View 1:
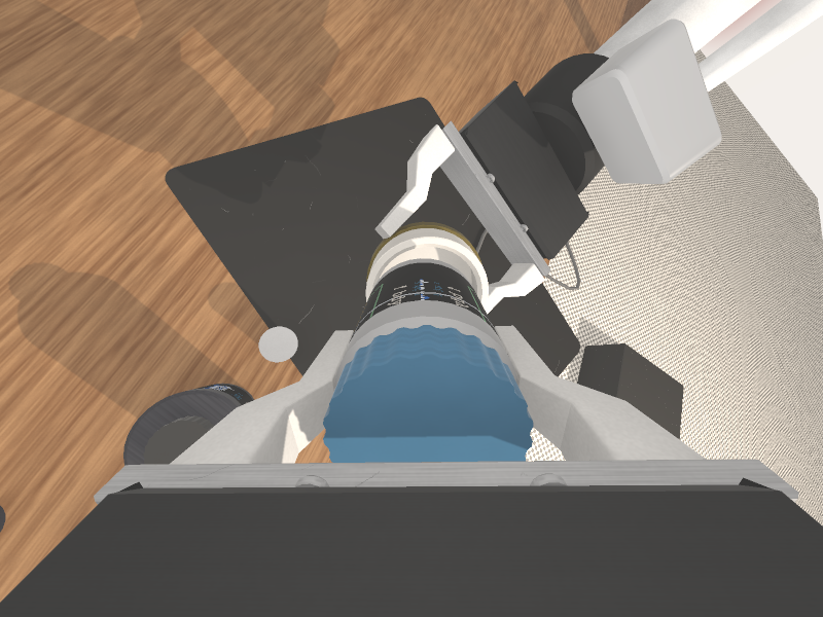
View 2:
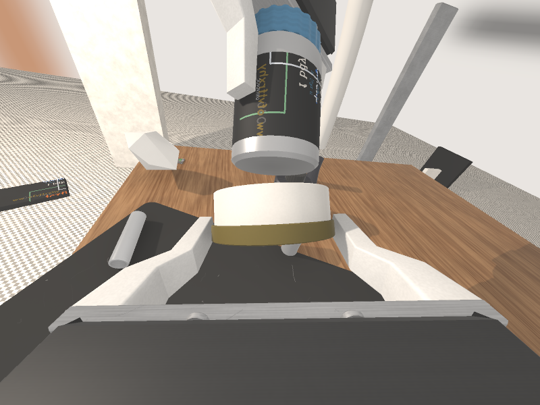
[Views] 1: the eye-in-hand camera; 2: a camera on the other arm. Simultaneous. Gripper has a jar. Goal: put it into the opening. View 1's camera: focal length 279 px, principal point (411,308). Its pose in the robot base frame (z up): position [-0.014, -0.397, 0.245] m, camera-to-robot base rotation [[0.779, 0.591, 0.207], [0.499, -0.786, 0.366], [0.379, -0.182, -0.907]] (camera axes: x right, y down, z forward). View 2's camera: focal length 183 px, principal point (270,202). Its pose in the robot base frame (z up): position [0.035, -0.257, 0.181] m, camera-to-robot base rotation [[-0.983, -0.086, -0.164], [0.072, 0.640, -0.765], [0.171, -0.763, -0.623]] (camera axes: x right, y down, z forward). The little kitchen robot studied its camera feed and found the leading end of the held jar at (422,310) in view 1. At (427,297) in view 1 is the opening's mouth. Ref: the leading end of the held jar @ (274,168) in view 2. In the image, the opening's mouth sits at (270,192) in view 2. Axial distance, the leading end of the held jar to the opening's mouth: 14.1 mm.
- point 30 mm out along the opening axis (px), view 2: (268,140)
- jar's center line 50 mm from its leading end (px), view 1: (425,381)

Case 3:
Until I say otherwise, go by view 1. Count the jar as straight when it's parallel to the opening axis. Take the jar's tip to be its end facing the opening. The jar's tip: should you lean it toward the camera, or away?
toward

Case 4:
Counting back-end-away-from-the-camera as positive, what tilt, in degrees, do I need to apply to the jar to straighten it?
5.4 degrees
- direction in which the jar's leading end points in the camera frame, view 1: [0.02, -0.41, 0.91]
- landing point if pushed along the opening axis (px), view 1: (421,296)
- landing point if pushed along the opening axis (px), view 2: (275,192)
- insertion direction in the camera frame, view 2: [0.05, 1.00, -0.07]
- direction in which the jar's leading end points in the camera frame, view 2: [-0.05, 1.00, -0.04]
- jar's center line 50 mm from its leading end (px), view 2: (278,82)

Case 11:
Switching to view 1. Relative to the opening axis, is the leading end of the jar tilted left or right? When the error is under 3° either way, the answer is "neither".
neither

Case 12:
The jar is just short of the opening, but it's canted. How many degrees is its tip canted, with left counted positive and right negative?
-1.6°
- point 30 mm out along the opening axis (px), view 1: (432,331)

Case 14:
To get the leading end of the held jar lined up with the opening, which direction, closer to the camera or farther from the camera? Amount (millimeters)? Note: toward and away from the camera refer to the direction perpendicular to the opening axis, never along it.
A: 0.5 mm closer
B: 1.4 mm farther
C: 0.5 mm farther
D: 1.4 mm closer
B

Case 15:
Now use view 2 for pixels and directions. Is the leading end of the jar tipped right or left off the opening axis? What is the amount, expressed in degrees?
left, 5.4°

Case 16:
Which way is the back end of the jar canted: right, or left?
It's canted right.
